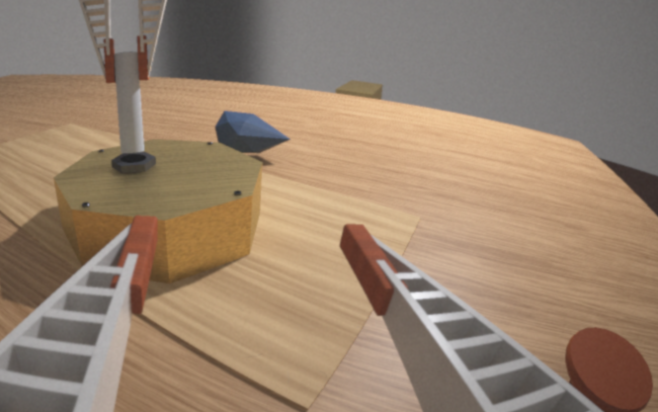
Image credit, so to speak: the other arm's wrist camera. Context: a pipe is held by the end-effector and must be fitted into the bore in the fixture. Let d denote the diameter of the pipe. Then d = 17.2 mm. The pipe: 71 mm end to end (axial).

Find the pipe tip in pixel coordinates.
(132, 151)

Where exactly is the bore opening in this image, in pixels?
(133, 158)

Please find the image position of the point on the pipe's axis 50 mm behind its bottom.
(127, 82)

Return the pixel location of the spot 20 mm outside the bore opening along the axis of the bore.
(131, 131)

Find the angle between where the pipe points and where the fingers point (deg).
0.0°

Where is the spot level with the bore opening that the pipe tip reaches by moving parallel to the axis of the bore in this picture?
(133, 156)

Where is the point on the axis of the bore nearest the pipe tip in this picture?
(132, 153)

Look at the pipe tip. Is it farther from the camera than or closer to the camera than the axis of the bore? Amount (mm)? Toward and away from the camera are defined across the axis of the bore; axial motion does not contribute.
farther, 4.7 mm

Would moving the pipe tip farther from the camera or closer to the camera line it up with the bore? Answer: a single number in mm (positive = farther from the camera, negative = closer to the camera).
-4.7

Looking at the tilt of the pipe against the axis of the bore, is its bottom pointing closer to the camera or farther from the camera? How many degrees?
closer, 11.2°

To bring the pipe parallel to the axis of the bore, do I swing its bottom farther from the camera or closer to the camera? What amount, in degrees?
farther, 11.2°
